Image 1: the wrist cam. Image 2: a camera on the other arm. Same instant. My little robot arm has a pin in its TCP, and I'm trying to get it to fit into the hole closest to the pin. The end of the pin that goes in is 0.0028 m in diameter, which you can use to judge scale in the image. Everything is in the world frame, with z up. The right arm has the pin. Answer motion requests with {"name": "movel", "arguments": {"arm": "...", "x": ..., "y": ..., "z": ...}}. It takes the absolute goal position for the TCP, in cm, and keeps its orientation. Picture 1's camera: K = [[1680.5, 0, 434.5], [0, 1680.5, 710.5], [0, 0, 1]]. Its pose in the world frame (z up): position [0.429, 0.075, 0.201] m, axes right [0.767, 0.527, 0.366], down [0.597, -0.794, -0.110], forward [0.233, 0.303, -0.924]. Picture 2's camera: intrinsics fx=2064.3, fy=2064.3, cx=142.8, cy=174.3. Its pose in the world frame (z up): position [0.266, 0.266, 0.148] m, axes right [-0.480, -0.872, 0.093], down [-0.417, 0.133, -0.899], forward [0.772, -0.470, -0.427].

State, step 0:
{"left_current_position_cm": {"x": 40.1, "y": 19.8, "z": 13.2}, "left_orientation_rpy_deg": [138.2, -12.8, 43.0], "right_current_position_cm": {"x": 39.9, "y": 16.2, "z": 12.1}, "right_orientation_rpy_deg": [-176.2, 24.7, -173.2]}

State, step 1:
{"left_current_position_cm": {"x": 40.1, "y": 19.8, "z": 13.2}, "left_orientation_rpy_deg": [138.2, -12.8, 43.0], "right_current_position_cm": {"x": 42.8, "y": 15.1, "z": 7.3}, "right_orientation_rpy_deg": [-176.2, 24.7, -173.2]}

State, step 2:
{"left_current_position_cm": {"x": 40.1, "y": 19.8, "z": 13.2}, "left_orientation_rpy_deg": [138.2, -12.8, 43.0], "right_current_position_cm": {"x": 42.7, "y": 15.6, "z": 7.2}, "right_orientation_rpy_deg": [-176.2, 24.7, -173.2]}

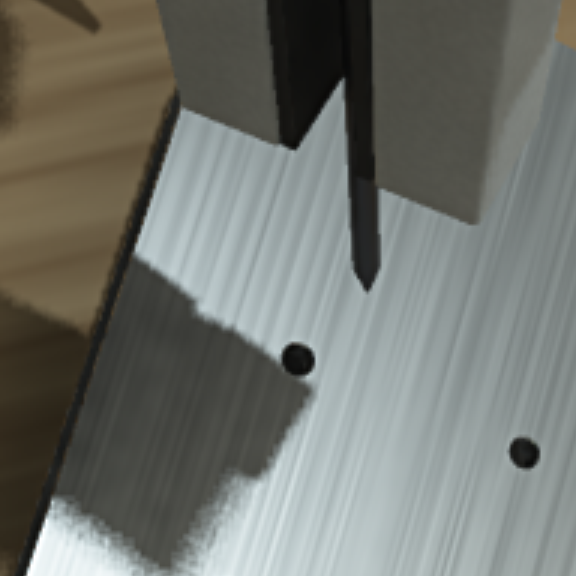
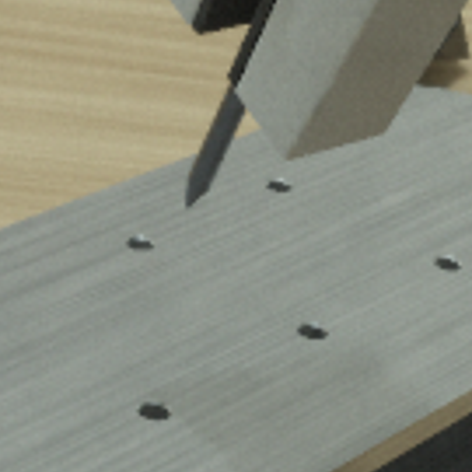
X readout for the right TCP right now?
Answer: 42.7
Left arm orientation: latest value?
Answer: [138.2, -12.8, 43.0]
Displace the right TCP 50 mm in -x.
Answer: {"name": "movel", "arguments": {"arm": "right", "x": 37.7, "y": 15.6, "z": 7.2}}
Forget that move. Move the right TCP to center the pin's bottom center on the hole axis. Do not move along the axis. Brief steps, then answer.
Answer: Now at {"x": 42.7, "y": 15.6, "z": 7.2}
Move by {"x": 0.0, "y": 0.1, "z": 0.0}
x: 42.7 + 0.0 = 42.7
y: 15.6 + 0.1 = 15.7
z: 7.2 + 0.0 = 7.2
Answer: {"name": "movel", "arguments": {"arm": "right", "x": 42.7, "y": 15.7, "z": 7.2}}
